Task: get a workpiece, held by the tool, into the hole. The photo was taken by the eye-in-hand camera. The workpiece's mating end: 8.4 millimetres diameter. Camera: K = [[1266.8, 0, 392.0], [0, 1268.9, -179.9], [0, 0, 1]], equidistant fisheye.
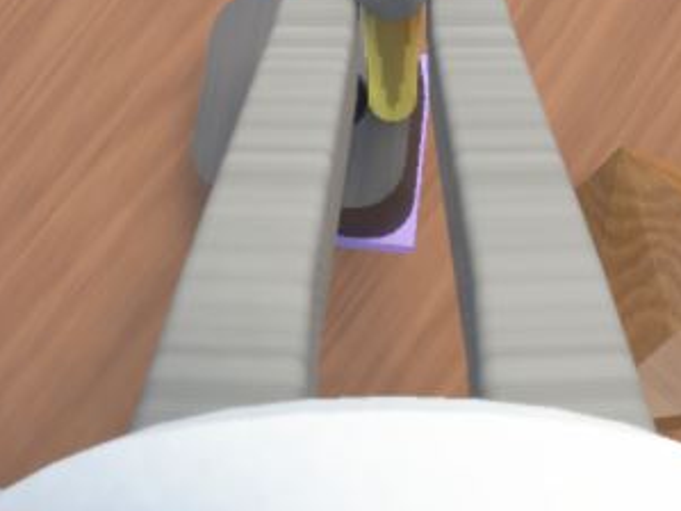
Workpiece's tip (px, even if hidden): [392, 99]
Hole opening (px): [336, 98]
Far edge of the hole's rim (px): [327, 70]
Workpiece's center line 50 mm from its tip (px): [392, 8]
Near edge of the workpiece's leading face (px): [398, 119]
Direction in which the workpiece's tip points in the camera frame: [0.00, 0.46, 0.89]
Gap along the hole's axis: 0.0 cm
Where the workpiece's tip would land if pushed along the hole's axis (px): [392, 100]
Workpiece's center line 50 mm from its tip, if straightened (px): [368, 3]
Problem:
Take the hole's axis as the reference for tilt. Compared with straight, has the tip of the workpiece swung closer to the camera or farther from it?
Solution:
farther
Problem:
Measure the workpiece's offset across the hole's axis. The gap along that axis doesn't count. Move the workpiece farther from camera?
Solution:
Yes
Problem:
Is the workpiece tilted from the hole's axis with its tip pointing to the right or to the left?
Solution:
Left
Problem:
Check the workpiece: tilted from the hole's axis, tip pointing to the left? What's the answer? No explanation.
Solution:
Yes
